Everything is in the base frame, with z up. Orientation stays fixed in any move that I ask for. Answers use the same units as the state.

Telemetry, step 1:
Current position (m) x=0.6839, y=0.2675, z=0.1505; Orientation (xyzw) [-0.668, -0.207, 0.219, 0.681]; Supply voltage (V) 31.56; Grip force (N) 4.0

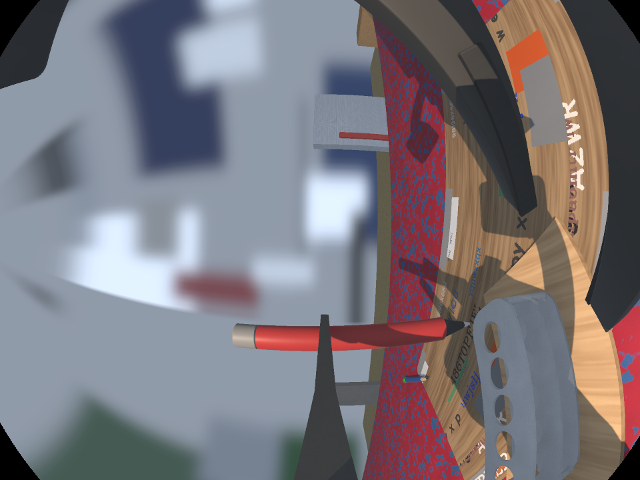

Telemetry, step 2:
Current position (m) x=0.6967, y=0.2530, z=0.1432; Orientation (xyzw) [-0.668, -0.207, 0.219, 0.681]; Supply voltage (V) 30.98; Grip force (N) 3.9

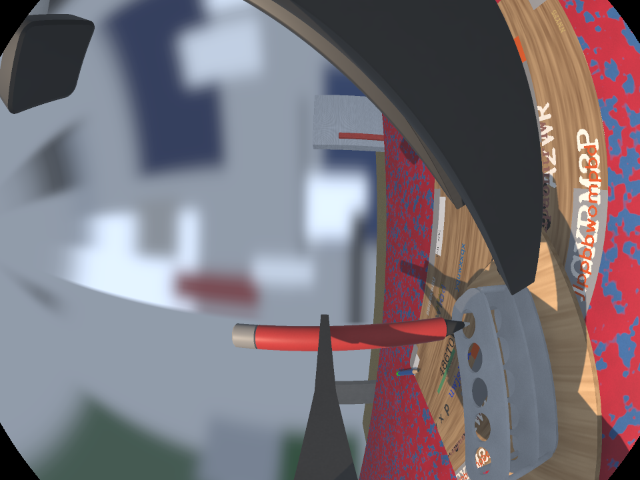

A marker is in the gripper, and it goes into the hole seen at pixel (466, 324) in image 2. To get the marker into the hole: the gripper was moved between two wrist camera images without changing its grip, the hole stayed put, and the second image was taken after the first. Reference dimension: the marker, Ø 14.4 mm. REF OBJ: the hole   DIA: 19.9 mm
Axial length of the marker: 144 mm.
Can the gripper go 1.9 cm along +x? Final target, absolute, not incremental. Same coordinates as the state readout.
x=0.7157, y=0.2530, z=0.1432

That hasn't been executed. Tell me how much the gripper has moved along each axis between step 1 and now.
x=0.0128, y=-0.0145, z=-0.0073

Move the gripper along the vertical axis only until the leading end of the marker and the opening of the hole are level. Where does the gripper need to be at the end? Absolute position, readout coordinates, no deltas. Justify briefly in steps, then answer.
Now at x=0.6967, y=0.2530, z=0.1432
Move by x=0.0000, y=0.0000, z=-0.0002
x: 0.6967 + 0.0000 = 0.6967
y: 0.2530 + 0.0000 = 0.2530
z: 0.1432 - 0.0002 = 0.1430
So: x=0.6967, y=0.2530, z=0.1430
